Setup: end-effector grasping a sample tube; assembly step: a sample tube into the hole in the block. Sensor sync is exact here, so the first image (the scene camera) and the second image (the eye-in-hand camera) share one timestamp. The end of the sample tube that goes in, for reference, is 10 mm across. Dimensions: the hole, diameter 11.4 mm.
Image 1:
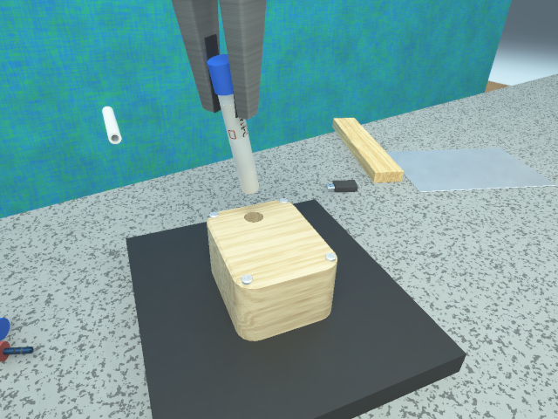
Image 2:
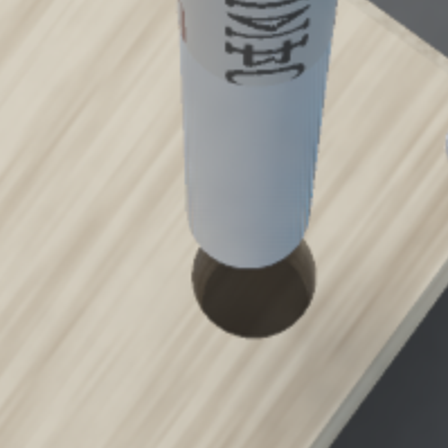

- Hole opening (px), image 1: [253, 217]
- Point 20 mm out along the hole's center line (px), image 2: [253, 254]
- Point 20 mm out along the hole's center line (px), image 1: [253, 187]
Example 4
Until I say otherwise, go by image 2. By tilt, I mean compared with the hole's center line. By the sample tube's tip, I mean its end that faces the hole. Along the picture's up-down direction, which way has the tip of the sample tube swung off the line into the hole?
Downward
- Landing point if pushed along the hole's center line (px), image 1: [251, 219]
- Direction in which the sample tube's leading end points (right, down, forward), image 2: [-0.02, 0.29, 0.96]
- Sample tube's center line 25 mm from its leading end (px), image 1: [242, 151]
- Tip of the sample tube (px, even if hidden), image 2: [248, 214]
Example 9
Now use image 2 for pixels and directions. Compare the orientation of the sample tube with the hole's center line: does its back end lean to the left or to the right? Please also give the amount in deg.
1 degree right
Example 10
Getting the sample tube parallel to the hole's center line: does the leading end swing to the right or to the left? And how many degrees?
1 degree right
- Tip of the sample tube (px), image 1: [250, 188]
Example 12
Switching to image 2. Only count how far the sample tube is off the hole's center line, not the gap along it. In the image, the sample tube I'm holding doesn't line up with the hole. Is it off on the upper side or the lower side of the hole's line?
upper
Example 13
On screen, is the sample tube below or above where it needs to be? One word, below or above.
above
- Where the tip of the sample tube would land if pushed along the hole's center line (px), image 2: [249, 241]
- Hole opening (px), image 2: [254, 276]
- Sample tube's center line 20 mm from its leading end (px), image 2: [252, 114]
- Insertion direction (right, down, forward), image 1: [-0.02, 0.85, 0.53]
